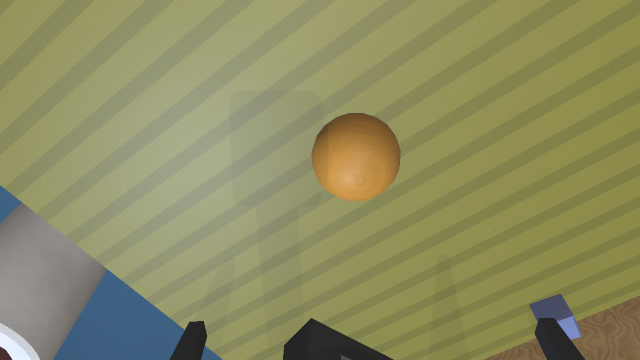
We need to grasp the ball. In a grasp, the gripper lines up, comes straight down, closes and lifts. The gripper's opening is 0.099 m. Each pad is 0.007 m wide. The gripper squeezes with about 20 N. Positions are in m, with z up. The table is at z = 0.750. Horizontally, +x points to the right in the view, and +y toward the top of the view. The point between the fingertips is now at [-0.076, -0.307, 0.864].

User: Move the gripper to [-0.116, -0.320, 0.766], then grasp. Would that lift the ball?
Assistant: No

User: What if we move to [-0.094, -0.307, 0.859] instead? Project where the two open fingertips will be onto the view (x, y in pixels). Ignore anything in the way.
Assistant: [152, 313] and [471, 310]

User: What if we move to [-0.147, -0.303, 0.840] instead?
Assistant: [17, 264] and [302, 260]

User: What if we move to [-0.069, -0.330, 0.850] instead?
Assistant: [243, 343] and [524, 340]

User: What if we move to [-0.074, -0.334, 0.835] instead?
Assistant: [237, 316] and [494, 314]

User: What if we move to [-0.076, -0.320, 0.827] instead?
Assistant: [233, 276] and [490, 272]
